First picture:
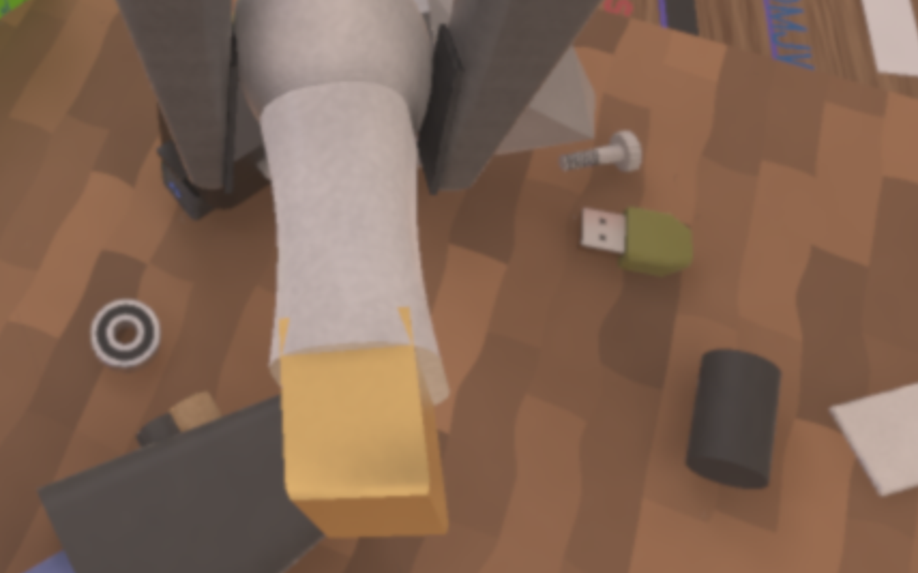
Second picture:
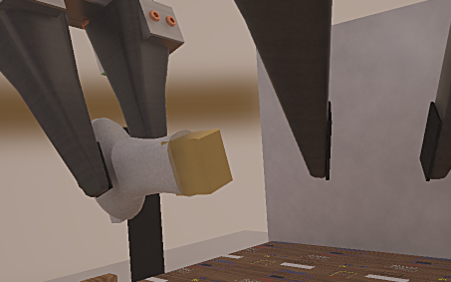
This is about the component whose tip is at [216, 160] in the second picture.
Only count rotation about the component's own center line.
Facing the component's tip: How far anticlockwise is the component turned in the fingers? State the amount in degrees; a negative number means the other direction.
17

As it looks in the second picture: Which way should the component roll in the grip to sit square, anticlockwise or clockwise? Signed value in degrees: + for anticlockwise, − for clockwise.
-17

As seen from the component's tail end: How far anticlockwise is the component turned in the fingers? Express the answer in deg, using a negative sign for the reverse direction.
-17

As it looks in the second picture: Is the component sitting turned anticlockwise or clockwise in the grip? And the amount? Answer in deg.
anticlockwise, 17°
